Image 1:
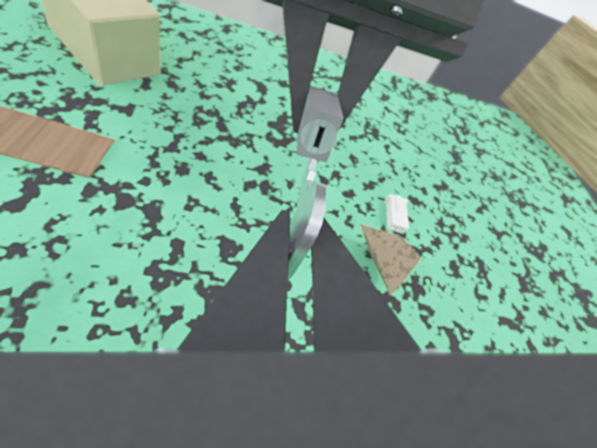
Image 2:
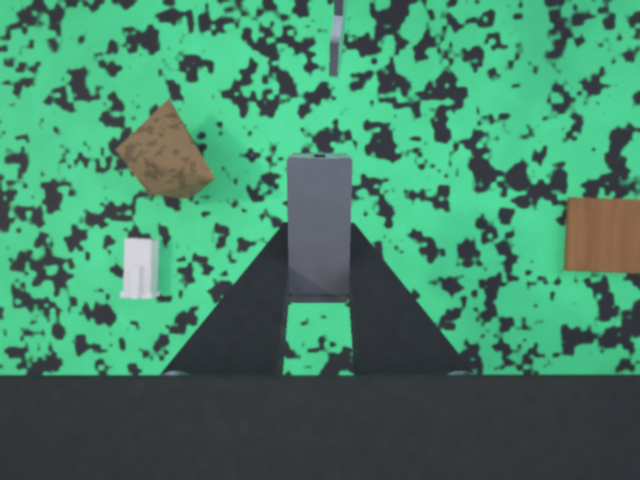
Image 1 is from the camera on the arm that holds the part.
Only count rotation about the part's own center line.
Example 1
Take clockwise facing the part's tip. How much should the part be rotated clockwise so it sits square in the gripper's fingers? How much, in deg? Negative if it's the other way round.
+24
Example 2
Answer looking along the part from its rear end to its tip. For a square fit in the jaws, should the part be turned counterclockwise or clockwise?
Counterclockwise
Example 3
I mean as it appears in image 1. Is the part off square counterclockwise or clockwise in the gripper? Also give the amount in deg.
24° clockwise
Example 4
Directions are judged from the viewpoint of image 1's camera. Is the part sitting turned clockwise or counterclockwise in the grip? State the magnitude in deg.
24° clockwise
